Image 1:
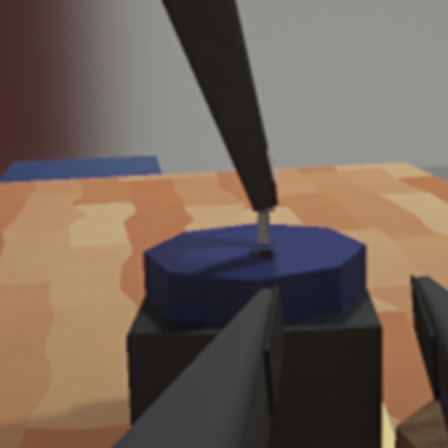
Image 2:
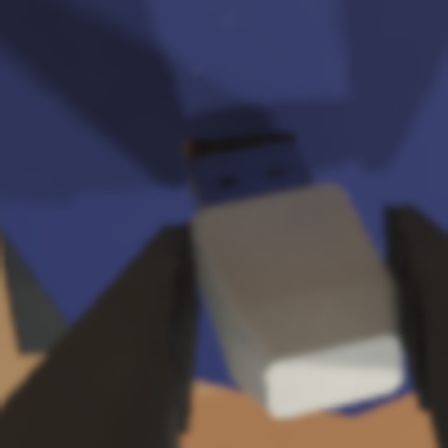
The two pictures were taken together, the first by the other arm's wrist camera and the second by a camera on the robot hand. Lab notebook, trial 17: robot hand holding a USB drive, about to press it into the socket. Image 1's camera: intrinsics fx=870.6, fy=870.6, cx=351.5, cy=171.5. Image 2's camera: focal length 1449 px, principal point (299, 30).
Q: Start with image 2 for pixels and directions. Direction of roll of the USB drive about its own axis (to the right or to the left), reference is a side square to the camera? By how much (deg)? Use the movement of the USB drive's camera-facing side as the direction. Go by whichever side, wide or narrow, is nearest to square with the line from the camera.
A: right, 15°
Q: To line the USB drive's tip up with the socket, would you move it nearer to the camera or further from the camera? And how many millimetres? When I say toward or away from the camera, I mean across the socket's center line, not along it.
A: further, 0.8 mm
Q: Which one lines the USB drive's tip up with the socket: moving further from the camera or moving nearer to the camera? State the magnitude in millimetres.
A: further, 0.8 mm
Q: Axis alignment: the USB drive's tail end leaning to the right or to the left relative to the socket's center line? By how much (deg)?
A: right, 13°
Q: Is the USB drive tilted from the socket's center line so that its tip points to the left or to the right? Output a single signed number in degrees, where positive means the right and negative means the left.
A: -13
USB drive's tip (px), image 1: (263, 244)
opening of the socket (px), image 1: (265, 253)
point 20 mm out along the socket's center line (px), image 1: (264, 201)
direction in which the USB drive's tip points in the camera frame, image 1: [0.00, 1.00, -0.05]
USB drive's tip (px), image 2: (241, 166)
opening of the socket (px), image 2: (240, 154)
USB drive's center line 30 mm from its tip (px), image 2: (318, 339)
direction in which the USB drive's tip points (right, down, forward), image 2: [-0.27, -0.44, 0.86]
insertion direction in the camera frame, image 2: [-0.05, -0.44, 0.89]
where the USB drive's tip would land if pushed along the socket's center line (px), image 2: (240, 148)
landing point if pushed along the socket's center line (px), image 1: (263, 253)
